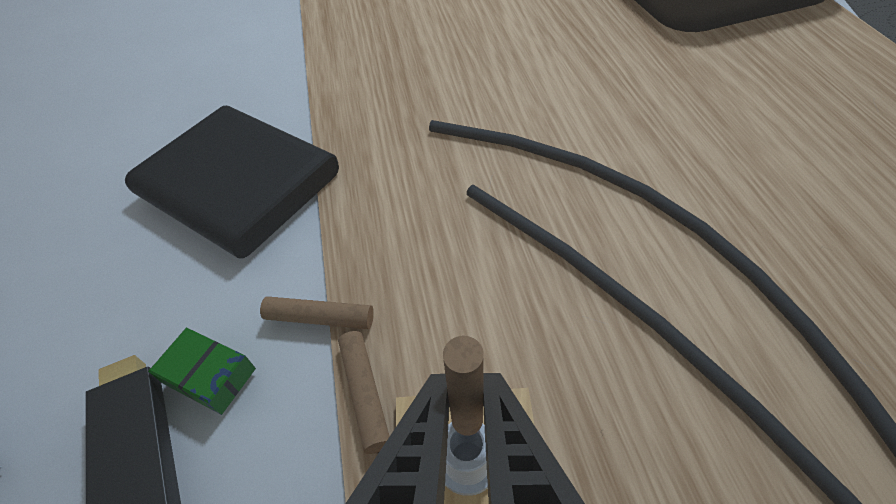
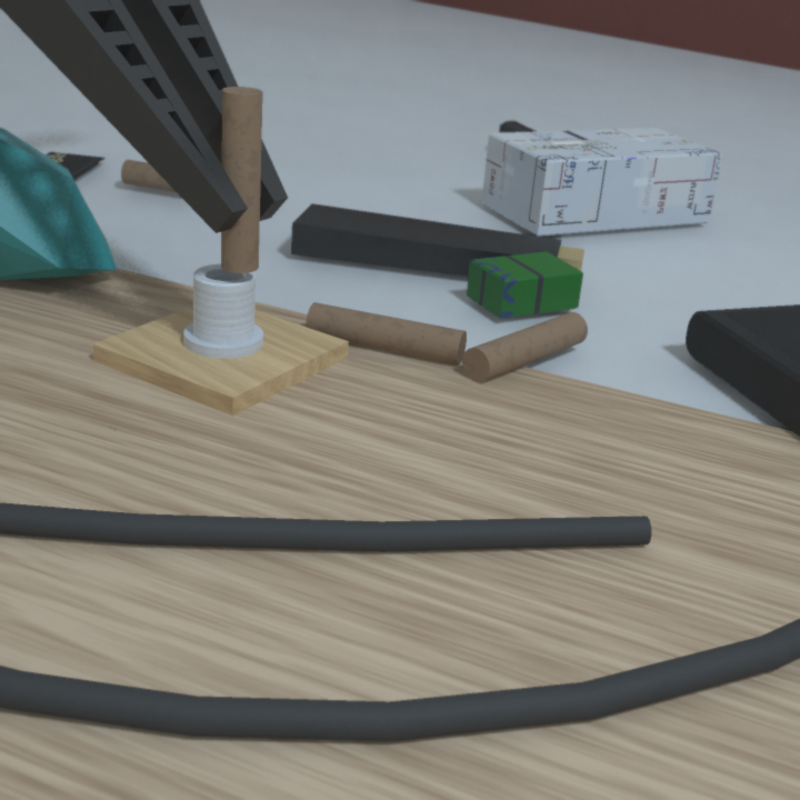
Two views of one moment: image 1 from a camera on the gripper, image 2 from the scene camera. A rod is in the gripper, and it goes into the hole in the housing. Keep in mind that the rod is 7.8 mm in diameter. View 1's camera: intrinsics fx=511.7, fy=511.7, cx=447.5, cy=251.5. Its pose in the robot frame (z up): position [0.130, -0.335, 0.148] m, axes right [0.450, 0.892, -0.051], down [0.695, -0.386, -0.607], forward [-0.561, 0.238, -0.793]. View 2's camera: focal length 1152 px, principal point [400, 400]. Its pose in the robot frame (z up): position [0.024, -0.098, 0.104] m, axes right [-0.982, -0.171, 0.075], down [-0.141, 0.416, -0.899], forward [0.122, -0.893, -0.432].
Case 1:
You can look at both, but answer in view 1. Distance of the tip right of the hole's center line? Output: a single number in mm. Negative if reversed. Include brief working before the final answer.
Tip at [467, 419], hole at [466, 443]
Gap along the axis ≈ 2.9 mm
Pushed straight in, it lands at [467, 423]
Its miss has a component of 2.6 px right
Scale that way ≈ 4.03 px/mm
Offset = 2.6 / 4.03 = 0.6 mm
Final answer: +0.6
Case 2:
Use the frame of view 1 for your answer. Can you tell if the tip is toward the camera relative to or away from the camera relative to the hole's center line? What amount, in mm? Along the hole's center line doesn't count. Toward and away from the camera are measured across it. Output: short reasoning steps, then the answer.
View 1: tip at [467, 419], hole at [466, 443]
View 2: tip at [239, 266], hole at [224, 273]
Let g be the gap along the axis, d the offset away from view 1's camera, and s the offset to the right in view 1
s ≈ 0.7 mm
In view 1 it looks 5.4 mm out along the axis: 0.29 g + 0.96 d - 0.01 s = 5.4
In view 2 it looks 1.5 mm out along the axis: 0.94 g - 0.23 d - 0.25 s = 1.5
Solving: g = 2.9 mm, d = 4.7 mm
Final answer: away, 4.7 mm
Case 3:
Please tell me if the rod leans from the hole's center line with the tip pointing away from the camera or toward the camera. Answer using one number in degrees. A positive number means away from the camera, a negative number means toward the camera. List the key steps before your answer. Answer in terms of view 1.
Tip at [467, 419]
30 mm back along its center line: [464, 367]
If it were straight, that would be at [464, 367]
The difference has a component of 0.0 px away from the camera
At about 4.66 px/mm, that's 0.0 / 4.66 = 0.0 mm
Its top leans asin(0.0 / 30) = 0° that way
Final answer: 0
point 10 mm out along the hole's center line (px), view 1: [465, 429]
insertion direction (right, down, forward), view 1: [0.05, 0.61, 0.79]
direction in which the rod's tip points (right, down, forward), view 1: [0.05, 0.61, 0.79]
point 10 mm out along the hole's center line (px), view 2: [224, 228]
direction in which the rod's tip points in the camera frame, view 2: [-0.08, 0.90, 0.43]
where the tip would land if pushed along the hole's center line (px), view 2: [239, 280]
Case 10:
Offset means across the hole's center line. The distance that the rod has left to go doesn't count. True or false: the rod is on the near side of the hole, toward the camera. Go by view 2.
True
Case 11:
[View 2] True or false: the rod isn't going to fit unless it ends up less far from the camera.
False
